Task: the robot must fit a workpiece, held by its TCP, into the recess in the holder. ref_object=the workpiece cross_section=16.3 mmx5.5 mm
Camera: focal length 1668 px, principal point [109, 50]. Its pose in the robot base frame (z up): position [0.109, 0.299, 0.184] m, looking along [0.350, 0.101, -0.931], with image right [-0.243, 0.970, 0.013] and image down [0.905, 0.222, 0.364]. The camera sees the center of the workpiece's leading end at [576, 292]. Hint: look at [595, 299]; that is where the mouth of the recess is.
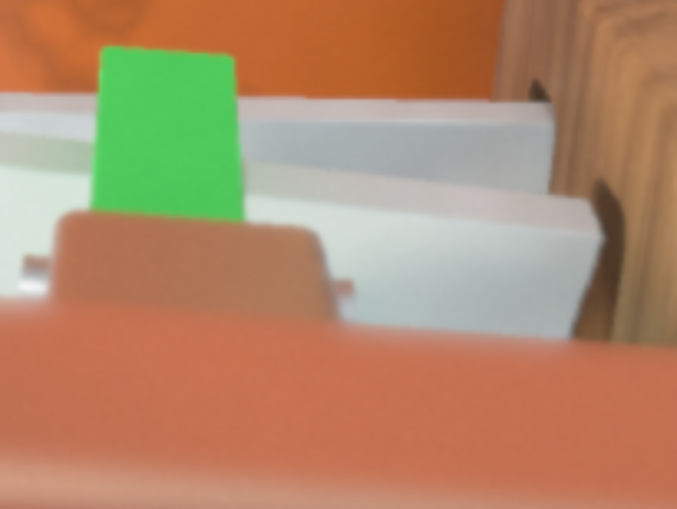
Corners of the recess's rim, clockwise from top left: [595, 165], [630, 218], [596, 435], [565, 371]
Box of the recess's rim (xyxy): [565, 165, 630, 435]
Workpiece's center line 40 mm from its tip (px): [120, 239]
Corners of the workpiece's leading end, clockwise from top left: [594, 207], [605, 238], [559, 374], [549, 342]
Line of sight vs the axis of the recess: 72.5°
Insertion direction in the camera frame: [1.00, 0.02, 0.02]
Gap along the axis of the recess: 0.0019 m
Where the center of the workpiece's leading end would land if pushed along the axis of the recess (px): [597, 292]
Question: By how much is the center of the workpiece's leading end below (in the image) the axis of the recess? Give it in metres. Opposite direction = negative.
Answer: -0.0006
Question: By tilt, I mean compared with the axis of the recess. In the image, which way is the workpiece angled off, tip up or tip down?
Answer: Tip down
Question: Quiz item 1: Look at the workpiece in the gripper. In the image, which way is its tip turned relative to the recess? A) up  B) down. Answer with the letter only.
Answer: B
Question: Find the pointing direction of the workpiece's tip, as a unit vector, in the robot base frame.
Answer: [-0.12, 0.99, 0.03]
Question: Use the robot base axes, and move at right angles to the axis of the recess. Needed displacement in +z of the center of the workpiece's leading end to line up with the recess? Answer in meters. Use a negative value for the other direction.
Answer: -0.0003
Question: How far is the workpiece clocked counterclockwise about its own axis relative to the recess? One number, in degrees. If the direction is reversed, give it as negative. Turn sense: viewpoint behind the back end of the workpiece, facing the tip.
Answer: -9.7
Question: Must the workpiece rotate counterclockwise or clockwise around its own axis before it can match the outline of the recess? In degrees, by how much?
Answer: Counterclockwise, 9.7°
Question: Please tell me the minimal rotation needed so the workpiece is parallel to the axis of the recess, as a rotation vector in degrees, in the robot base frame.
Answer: [-2, 0, 6]
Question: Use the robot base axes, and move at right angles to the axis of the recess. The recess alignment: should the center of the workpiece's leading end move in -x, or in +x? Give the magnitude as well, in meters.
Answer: +x, 0.0008 m
